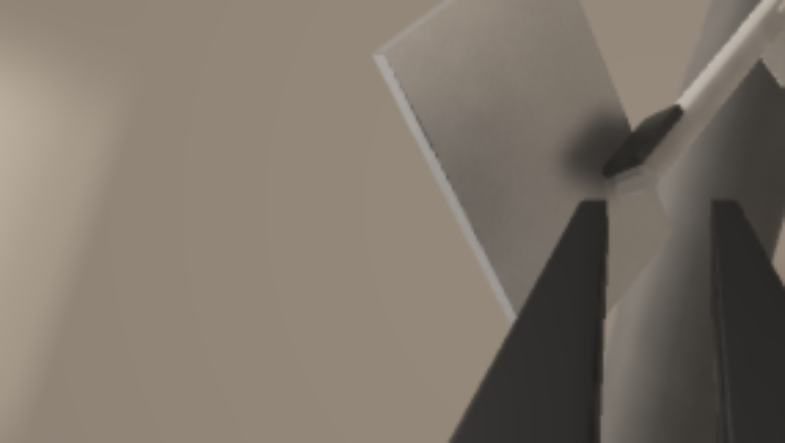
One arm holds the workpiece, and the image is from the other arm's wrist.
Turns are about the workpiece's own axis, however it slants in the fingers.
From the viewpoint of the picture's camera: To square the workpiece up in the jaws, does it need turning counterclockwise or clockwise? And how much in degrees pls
counterclockwise, 19°
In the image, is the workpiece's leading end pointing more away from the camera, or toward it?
toward
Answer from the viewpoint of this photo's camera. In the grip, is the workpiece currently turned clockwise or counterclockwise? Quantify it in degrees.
clockwise, 19°
